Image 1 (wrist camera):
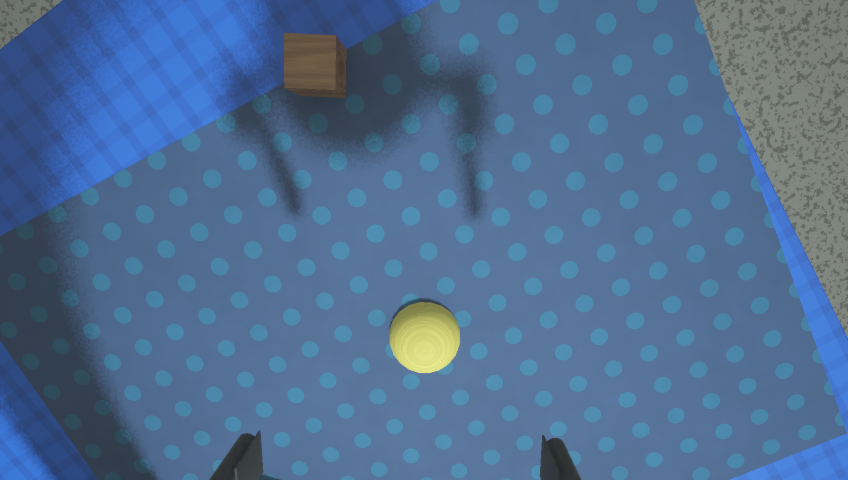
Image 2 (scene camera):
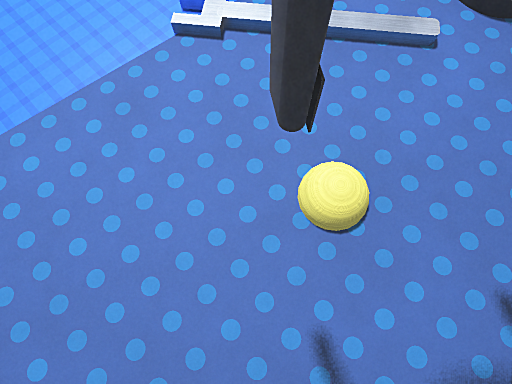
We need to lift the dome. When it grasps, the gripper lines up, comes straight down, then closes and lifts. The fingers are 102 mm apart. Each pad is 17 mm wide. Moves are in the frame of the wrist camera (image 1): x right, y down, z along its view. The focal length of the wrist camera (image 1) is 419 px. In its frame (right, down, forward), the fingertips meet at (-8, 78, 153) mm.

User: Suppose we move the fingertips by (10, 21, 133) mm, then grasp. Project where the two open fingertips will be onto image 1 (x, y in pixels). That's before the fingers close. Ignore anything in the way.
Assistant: (351, 383) and (500, 385)

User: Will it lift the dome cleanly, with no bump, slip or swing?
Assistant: No
